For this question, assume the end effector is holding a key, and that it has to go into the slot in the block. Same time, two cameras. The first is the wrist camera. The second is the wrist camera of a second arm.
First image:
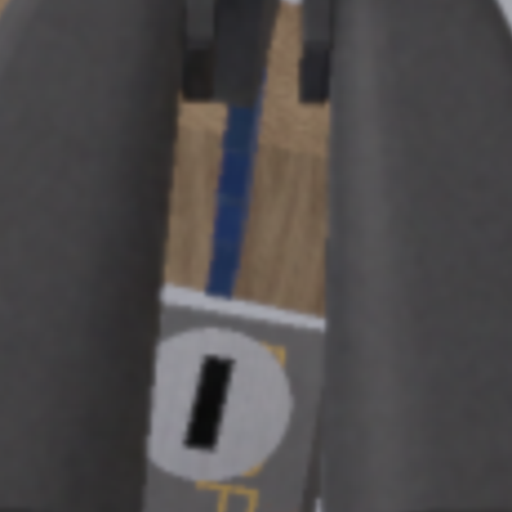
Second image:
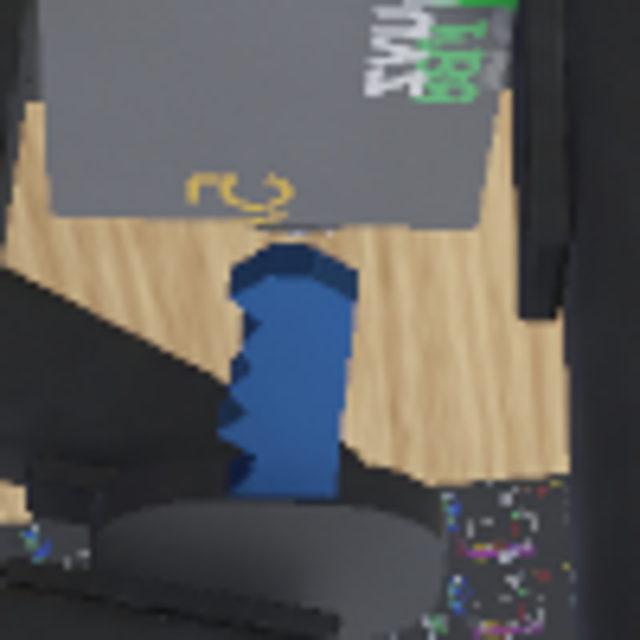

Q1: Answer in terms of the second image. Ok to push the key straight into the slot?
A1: Yes. It's lined up and straight, so slide it straight in.

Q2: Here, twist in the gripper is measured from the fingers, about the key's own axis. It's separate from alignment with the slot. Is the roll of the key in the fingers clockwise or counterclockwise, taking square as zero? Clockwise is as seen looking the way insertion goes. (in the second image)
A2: Clockwise

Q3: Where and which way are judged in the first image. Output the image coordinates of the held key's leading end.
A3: [223, 282]

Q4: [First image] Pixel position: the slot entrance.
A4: [209, 402]

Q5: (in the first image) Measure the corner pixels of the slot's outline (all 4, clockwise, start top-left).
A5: [203, 353], [235, 359], [215, 453], [181, 447]

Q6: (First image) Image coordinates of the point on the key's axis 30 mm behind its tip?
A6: [253, 31]

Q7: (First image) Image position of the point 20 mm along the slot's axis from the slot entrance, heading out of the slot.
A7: [227, 258]

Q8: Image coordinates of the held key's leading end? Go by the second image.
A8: [291, 260]

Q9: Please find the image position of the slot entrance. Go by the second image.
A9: [299, 116]

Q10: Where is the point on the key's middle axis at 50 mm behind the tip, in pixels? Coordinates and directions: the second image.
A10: [264, 592]

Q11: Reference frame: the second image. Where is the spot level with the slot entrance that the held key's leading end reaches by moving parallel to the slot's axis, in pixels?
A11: [303, 118]

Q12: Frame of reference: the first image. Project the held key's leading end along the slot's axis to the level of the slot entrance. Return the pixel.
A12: [208, 400]

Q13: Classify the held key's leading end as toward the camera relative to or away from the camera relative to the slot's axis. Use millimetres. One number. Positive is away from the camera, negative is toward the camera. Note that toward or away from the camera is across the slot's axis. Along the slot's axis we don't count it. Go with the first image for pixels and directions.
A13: 0

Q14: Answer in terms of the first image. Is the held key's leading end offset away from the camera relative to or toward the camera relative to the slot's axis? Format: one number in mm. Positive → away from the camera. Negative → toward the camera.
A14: 0
